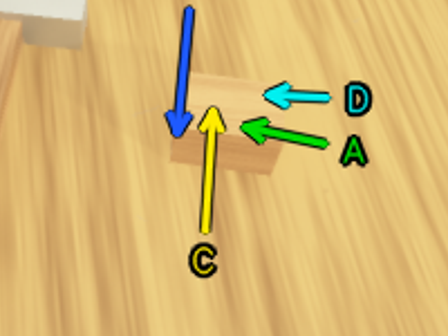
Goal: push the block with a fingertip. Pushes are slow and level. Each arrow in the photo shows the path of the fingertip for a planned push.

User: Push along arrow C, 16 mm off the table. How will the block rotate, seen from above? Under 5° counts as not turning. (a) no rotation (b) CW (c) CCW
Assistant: b

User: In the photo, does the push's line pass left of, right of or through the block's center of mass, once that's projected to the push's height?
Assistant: Left of it

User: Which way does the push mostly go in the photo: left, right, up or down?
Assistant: up

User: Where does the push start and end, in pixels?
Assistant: From (205, 230) to (213, 111)
